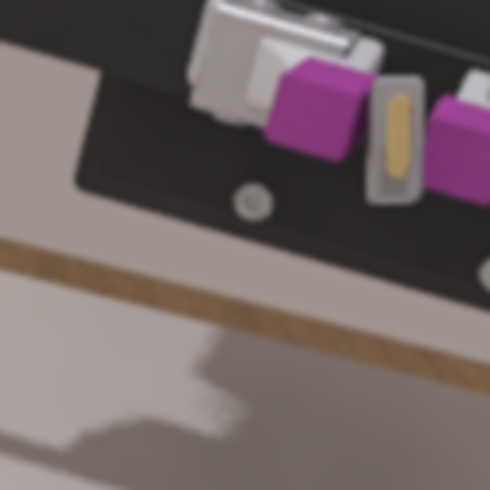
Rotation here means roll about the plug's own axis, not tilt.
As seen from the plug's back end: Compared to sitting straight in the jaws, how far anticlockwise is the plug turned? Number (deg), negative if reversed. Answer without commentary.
-15

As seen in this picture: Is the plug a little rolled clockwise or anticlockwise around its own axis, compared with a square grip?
anticlockwise

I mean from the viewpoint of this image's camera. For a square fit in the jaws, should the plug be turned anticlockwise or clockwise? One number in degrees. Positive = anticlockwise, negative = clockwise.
-15

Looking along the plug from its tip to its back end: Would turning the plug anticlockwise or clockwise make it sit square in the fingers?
clockwise

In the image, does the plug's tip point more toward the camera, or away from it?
toward
